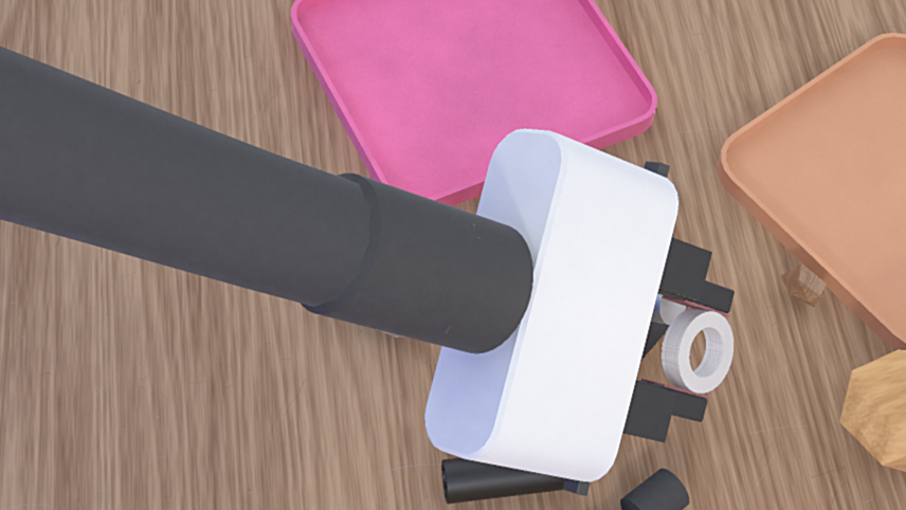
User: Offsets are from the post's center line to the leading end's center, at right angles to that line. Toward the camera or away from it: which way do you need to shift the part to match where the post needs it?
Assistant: Away
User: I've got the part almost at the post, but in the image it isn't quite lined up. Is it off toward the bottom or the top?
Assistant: bottom
